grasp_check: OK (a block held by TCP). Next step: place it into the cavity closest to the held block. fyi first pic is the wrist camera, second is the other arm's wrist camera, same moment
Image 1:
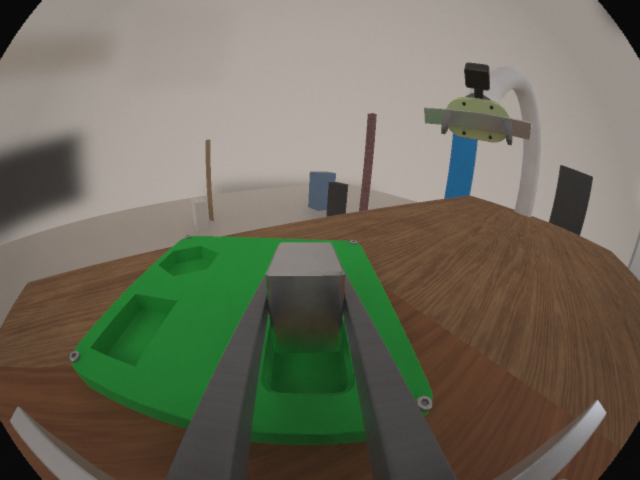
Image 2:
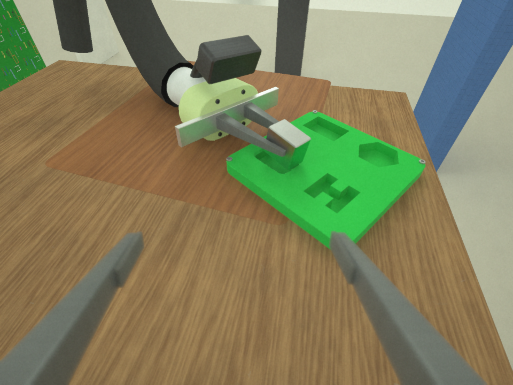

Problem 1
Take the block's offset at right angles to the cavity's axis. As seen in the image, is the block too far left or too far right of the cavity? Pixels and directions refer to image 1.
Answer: Too far left

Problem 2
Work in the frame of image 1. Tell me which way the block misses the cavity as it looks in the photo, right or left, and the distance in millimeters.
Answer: Left, 0.7 millimeters

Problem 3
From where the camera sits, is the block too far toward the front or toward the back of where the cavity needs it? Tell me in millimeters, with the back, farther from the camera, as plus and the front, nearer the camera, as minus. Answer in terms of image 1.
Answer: +6.4 mm

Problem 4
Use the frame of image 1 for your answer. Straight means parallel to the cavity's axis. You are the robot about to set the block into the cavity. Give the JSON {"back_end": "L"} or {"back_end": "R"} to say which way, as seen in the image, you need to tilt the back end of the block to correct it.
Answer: {"back_end": "R"}

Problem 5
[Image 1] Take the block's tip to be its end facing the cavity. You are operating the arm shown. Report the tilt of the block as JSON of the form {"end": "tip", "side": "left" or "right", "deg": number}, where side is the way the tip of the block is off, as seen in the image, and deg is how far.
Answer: {"end": "tip", "side": "right", "deg": 3}

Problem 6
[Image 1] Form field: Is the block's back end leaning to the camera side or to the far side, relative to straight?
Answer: The back end leans 9° to the far side.
